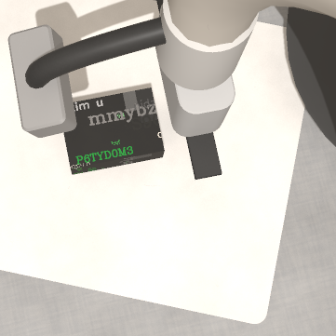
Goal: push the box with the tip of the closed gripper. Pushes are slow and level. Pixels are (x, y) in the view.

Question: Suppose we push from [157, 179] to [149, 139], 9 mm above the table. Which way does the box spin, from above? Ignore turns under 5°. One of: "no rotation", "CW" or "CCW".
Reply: CCW
